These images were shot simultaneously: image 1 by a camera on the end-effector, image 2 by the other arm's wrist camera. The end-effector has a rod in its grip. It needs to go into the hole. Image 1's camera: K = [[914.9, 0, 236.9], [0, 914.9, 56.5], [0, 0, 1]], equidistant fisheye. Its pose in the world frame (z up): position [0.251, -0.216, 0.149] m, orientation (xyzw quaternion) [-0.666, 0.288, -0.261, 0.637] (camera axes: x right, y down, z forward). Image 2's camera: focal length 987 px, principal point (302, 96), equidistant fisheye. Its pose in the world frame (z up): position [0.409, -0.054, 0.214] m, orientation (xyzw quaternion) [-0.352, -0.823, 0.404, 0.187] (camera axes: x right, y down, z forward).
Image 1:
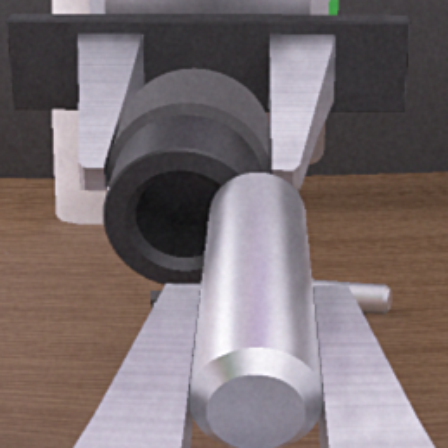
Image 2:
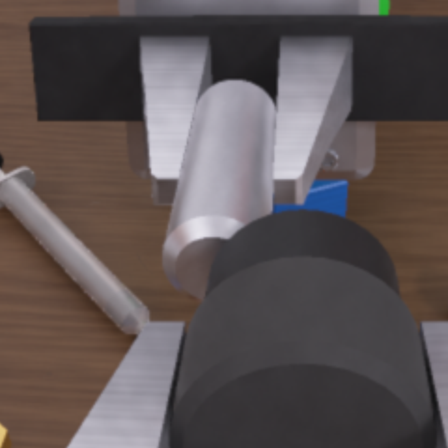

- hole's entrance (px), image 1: (182, 221)
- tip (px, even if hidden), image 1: (257, 210)
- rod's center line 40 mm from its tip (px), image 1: (256, 361)
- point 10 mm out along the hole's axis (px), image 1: (177, 255)
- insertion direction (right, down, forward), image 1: [0.02, -0.33, 0.94]
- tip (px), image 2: (214, 270)
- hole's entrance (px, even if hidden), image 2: (302, 292)
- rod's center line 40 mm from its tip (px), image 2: (232, 137)
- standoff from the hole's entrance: 1 mm
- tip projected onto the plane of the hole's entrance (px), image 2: (213, 274)
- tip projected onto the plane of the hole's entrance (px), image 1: (257, 207)

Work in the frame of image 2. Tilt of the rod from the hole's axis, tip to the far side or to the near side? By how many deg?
far side, 3°

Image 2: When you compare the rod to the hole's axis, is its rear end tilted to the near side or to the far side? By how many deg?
near side, 3°

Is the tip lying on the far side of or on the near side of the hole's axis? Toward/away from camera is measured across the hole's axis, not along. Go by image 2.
near side
